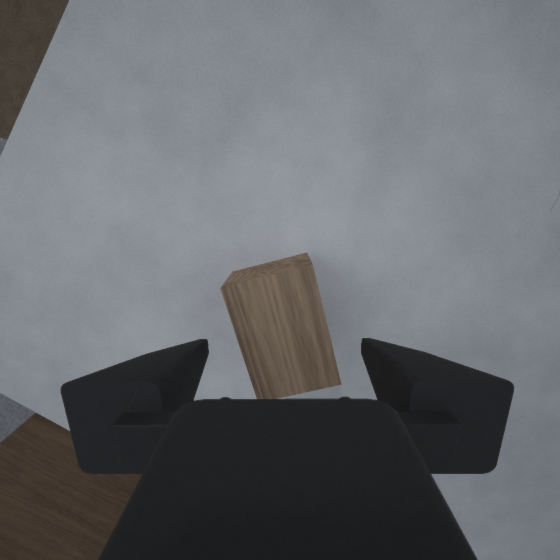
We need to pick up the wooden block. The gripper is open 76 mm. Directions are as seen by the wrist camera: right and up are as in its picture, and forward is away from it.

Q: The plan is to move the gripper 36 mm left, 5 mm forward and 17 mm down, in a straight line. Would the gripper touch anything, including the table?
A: Yes

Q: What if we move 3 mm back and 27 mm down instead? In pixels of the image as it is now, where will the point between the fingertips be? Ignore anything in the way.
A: [284, 402]
